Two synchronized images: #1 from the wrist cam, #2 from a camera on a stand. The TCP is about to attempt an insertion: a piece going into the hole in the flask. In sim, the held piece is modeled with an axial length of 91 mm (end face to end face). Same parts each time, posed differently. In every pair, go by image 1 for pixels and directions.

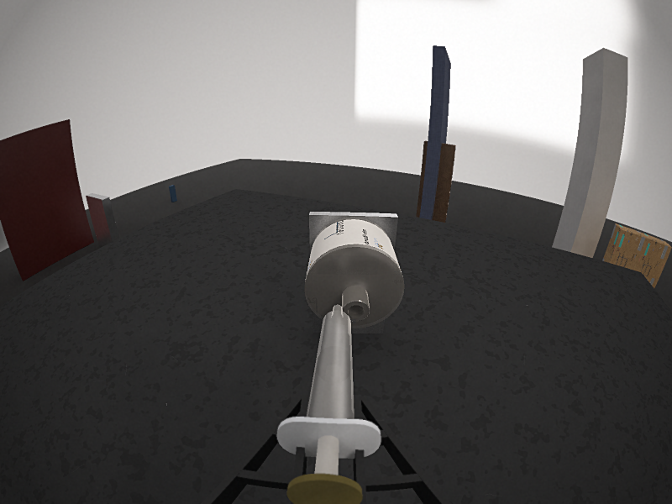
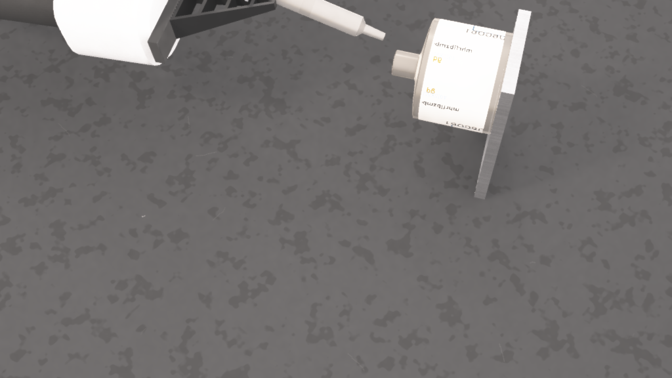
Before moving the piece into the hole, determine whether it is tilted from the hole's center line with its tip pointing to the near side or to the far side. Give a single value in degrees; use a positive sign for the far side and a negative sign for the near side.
15.6
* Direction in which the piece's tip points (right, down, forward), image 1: [0.03, -0.20, 0.98]
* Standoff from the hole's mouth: 0.0083 m

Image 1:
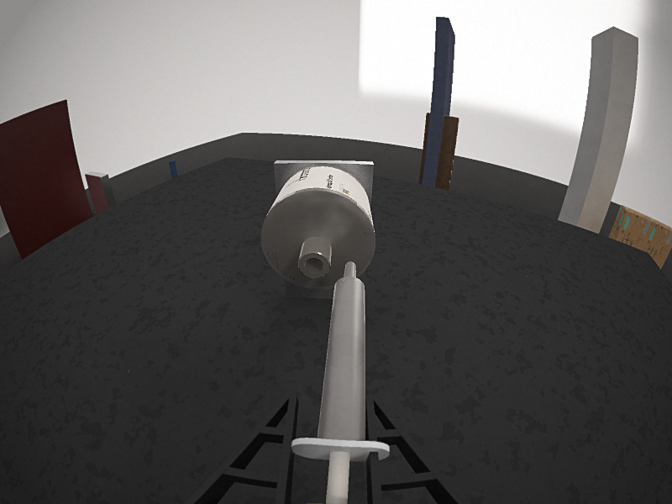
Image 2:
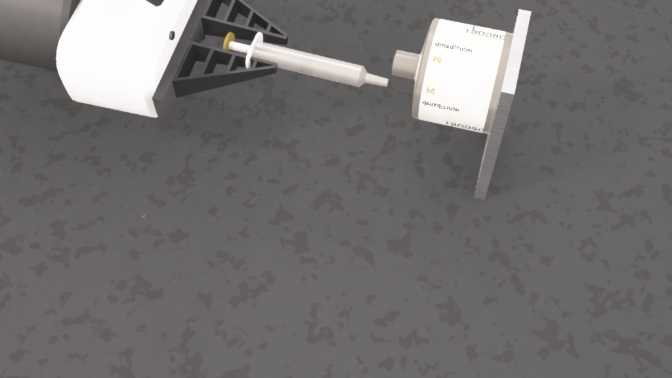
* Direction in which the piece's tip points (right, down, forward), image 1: [0.07, -0.54, 0.84]
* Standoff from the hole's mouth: 0.0002 m

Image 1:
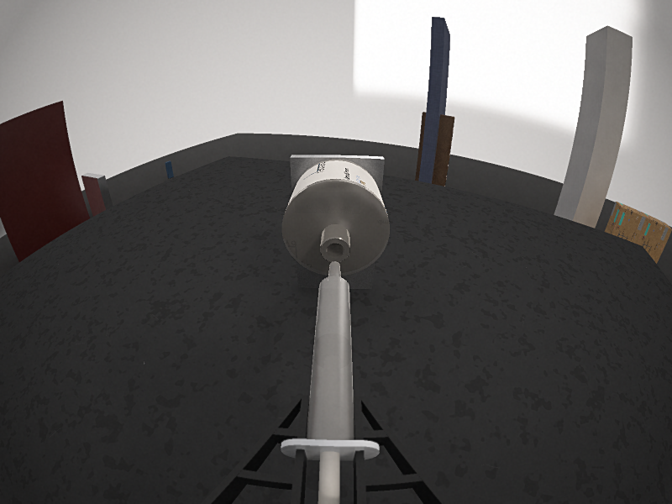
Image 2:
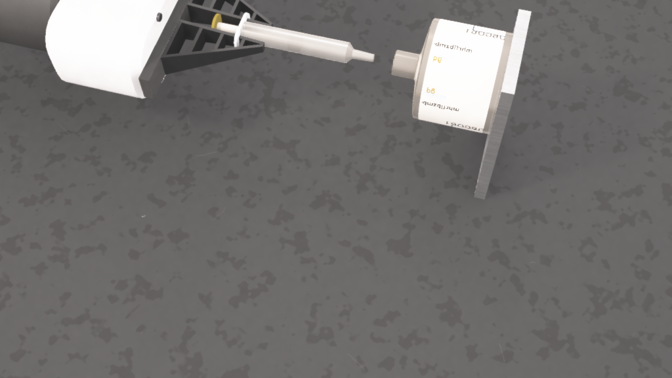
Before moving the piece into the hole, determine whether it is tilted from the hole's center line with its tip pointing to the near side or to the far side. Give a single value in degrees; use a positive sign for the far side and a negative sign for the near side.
0.0
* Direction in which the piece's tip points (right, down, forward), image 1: [0.01, -0.54, 0.84]
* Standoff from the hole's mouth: 0.0115 m

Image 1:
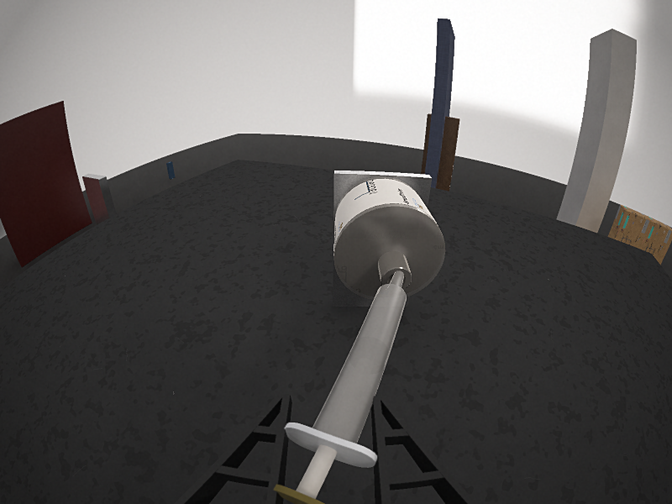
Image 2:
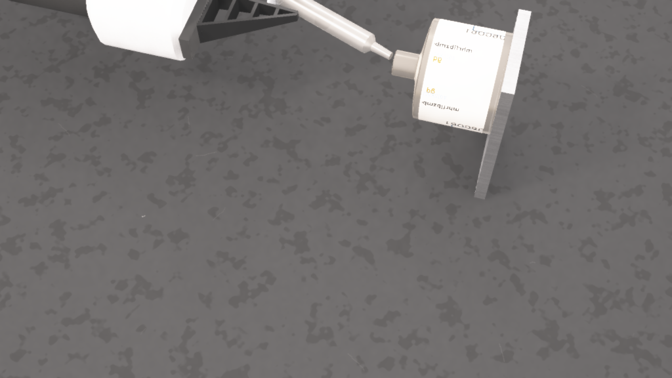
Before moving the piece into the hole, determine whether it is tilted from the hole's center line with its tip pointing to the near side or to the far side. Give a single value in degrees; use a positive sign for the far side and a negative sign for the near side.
8.8
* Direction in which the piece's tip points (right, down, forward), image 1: [0.37, -0.48, 0.80]
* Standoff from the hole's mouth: 0.0021 m

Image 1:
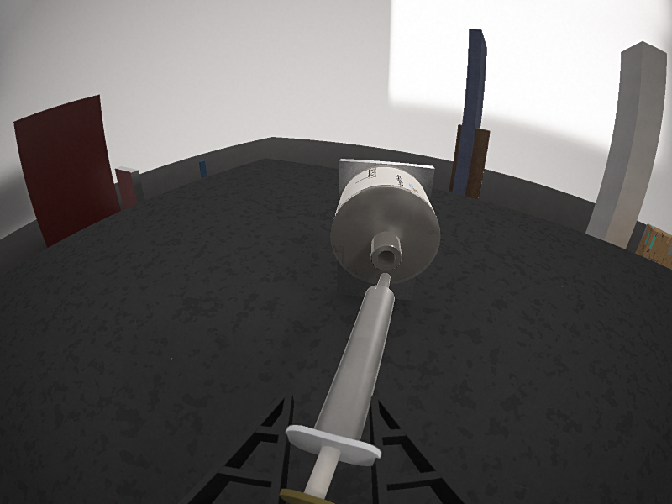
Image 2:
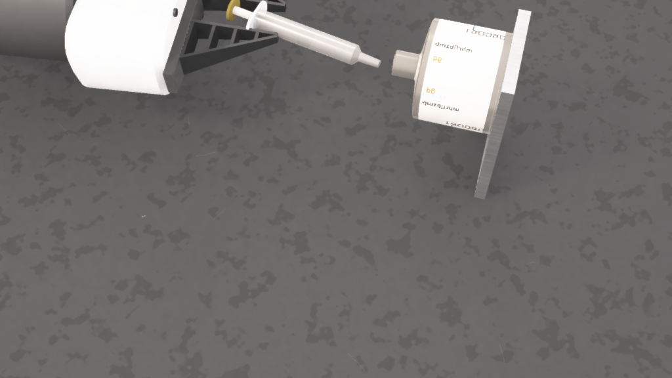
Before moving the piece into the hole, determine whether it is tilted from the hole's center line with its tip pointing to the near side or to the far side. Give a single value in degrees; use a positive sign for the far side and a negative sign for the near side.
3.4
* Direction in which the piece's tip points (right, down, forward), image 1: [0.29, -0.46, 0.84]
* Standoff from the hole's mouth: 0.0082 m
